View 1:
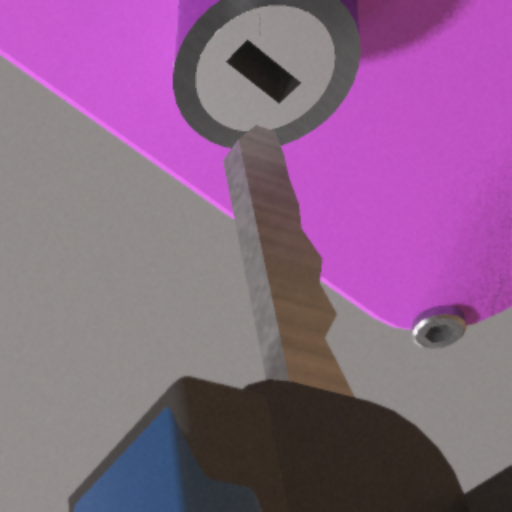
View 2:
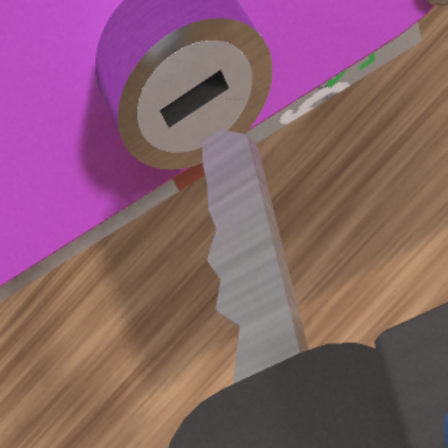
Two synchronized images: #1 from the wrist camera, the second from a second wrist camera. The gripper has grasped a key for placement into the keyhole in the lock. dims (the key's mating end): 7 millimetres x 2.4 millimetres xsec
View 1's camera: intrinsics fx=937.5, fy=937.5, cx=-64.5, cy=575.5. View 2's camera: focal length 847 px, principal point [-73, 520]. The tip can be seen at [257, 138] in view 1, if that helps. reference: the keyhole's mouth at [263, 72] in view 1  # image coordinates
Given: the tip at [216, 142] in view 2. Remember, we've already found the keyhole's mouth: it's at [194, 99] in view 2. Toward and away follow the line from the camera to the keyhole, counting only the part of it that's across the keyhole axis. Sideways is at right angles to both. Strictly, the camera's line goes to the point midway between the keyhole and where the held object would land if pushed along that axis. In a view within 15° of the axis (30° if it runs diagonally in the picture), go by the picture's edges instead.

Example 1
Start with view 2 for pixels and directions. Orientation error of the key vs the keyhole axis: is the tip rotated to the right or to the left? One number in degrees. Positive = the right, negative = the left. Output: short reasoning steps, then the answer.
Tip at [216, 142]
30 mm back along its center line: [267, 370]
If it were straight, that would be at [320, 335]
The difference has a component of 64.0 px to the left
At about 12.41 px/mm, that's 64.0 / 12.41 = 5.2 mm
Its back end leans asin(5.2 / 30) = 10° that way, so its tip points to the right
Answer: 10

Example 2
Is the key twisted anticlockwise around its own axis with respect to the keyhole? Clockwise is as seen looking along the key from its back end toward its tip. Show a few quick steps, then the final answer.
Across its tip, its midline runs from [208, 148] to [225, 136]
Matched to the keyhole, that would run from [207, 146] to [226, 137]
So it's rolled about 11° anticlockwise
Answer: yes

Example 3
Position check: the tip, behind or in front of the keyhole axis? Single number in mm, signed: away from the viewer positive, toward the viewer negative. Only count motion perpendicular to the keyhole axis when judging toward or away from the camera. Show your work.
View 2: tip at [216, 142], keyhole at [194, 99]
View 1: tip at [257, 138], keyhole at [263, 72]
Let g be the gap along the axis, d the offset away from view 2's camera, and s the offset to the right in view 2
s ≈ 0.0 mm
In view 2 it looks 5.0 mm out along the axis: 0.59 g + 0.81 d = 5.0
In view 1 it looks 5.5 mm out along the axis: 0.54 g - 0.6 d - 0.59 s = 5.5
Solving: g = 9.4 mm, d = -0.7 mm
Answer: -0.7

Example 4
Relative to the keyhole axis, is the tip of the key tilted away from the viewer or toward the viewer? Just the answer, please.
toward
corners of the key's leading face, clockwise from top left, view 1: [256, 124], [274, 131], [259, 151], [240, 145]
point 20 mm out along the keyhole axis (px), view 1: [261, 208]
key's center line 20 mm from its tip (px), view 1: [293, 299]
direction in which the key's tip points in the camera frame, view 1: [0.00, -0.89, 0.45]
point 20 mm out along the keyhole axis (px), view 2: [250, 205]
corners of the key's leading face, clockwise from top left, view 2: [202, 141], [220, 129], [231, 142], [213, 154]
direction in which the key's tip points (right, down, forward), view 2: [0.00, -0.89, 0.45]
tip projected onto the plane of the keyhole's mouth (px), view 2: [191, 95]
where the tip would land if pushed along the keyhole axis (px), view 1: [258, 77]
